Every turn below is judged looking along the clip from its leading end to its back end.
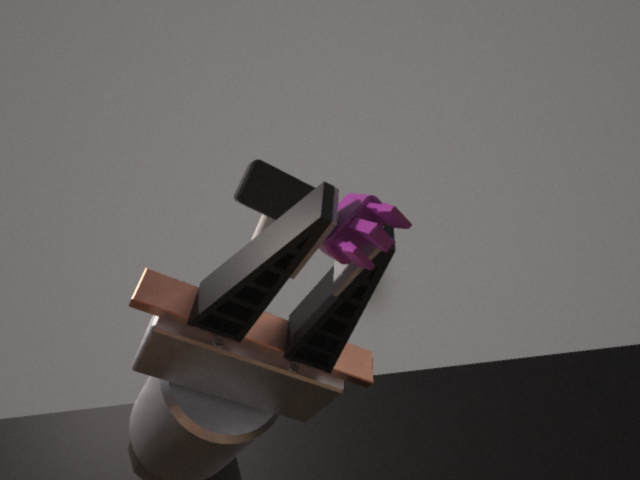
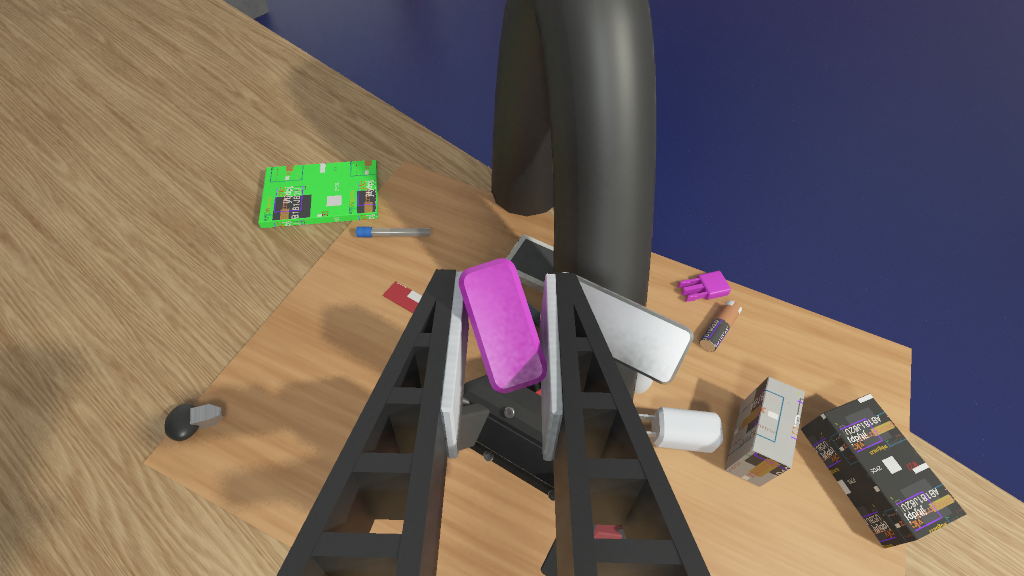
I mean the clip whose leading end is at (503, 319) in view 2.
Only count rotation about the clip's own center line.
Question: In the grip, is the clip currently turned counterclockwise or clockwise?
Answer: clockwise
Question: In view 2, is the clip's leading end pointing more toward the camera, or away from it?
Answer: away
